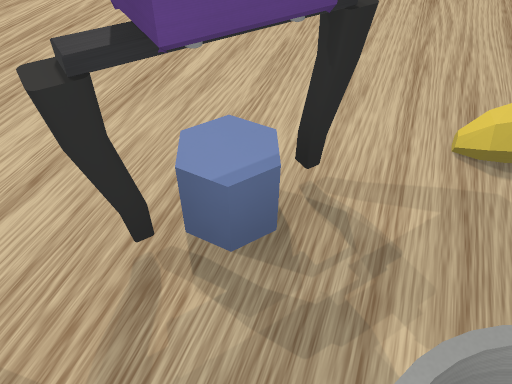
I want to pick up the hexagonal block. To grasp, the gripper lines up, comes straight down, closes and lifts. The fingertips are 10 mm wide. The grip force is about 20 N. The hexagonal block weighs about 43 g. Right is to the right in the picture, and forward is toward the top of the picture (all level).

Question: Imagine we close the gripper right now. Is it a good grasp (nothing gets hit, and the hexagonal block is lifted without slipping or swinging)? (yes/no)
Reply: yes
